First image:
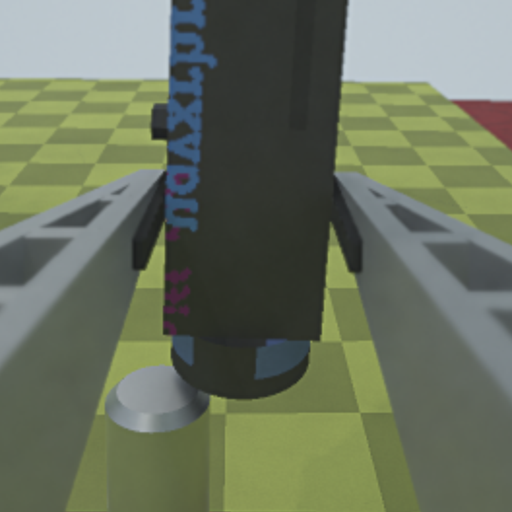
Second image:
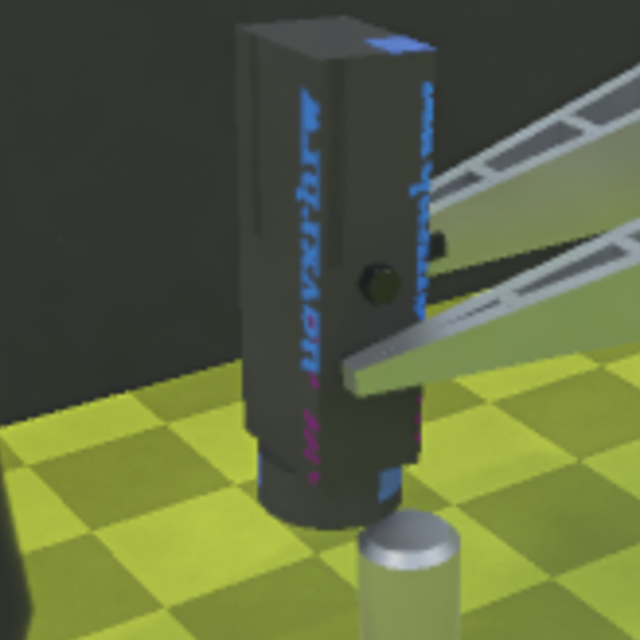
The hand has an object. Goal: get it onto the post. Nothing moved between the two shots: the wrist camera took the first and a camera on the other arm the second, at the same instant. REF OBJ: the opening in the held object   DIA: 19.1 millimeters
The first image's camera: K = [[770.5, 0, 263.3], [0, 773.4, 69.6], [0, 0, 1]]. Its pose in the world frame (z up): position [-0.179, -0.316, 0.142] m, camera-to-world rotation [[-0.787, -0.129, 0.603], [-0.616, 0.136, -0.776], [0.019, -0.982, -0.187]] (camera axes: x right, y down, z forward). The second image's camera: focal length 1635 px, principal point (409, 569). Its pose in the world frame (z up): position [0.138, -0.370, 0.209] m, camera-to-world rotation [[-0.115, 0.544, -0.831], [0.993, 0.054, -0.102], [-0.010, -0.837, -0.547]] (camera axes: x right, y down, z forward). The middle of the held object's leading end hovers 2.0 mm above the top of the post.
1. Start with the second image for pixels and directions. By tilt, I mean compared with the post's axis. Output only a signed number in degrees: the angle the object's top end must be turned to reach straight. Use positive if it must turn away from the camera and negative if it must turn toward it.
-4
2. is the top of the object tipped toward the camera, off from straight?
no
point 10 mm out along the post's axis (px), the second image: (407, 479)
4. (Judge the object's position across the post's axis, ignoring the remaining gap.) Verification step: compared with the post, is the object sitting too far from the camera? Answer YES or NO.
YES
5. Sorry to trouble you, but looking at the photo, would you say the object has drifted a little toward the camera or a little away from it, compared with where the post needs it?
away
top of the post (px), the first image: (158, 388)
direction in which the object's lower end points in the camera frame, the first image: [-0.05, 0.97, 0.25]
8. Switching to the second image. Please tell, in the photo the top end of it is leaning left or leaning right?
right
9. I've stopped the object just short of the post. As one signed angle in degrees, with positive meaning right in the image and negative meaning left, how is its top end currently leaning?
2°
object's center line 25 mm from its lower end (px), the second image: (330, 361)
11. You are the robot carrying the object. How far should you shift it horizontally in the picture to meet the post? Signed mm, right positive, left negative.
+13 mm
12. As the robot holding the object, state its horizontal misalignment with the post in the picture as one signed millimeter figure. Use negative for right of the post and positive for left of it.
+13 mm
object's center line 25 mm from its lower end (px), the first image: (247, 225)
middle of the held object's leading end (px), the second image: (329, 497)
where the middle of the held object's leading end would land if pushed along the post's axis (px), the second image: (330, 507)
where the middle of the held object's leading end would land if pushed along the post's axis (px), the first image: (240, 365)
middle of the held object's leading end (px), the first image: (240, 354)
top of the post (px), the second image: (408, 530)
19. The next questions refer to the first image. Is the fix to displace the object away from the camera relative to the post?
No
